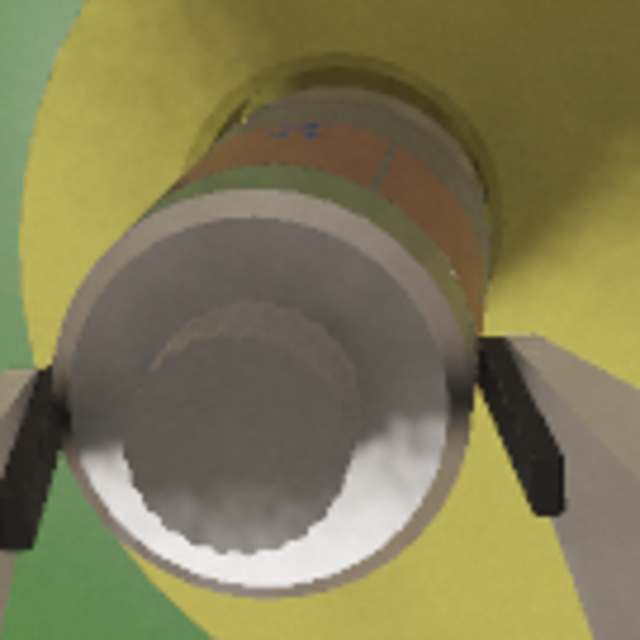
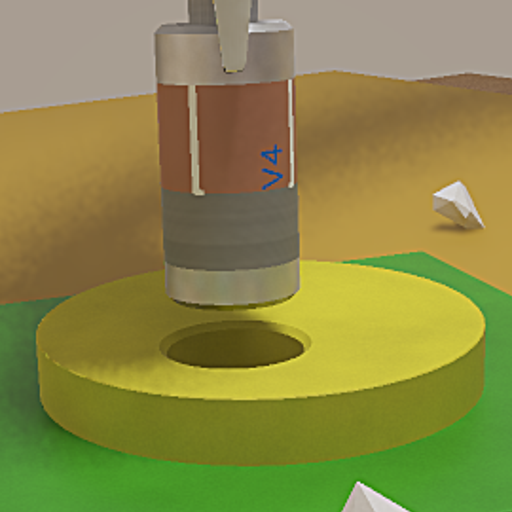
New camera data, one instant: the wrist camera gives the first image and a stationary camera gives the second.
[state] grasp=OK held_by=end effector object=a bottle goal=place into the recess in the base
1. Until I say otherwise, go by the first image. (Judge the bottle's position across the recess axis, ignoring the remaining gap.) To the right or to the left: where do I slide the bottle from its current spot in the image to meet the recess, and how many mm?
To the left, 2.1 mm
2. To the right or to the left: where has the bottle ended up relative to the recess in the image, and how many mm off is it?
To the right, 2.1 mm
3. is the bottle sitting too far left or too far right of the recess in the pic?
too far right
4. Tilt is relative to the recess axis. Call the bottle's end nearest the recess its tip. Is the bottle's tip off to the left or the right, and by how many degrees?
The left, 3°
